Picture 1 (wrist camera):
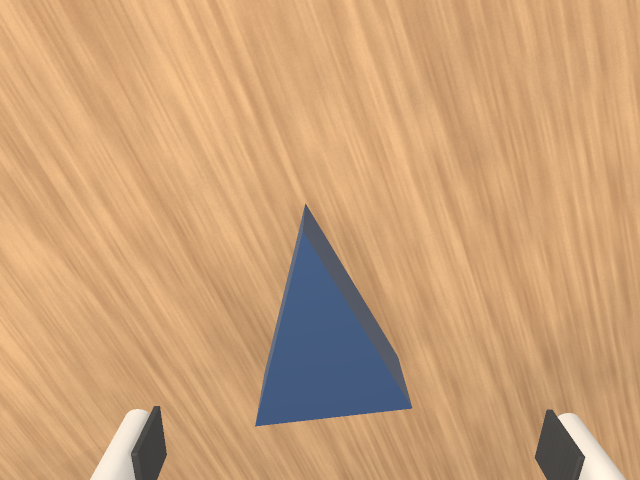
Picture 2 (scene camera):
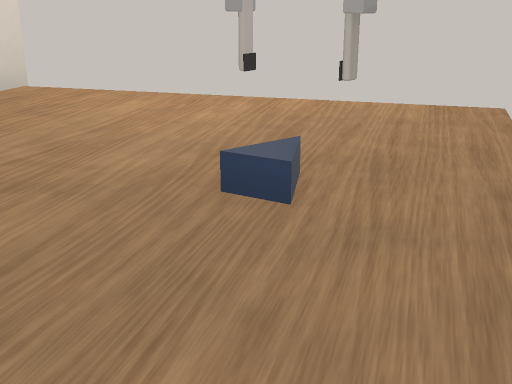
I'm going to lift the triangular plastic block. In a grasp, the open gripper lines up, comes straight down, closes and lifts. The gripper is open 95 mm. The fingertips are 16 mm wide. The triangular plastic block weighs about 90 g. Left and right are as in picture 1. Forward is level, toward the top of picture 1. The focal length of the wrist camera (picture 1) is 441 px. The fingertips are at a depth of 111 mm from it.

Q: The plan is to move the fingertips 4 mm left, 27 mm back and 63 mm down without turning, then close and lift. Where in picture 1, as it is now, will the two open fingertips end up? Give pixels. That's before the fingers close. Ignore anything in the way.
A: [212, 364] and [444, 366]

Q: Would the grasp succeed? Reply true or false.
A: true

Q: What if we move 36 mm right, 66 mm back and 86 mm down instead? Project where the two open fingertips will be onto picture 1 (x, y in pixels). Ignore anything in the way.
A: [313, 401] and [507, 403]

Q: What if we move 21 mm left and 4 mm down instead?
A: [89, 418] and [453, 421]

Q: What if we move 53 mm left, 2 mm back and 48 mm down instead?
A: [59, 331] and [327, 334]

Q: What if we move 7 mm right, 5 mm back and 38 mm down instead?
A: [223, 355] and [504, 358]
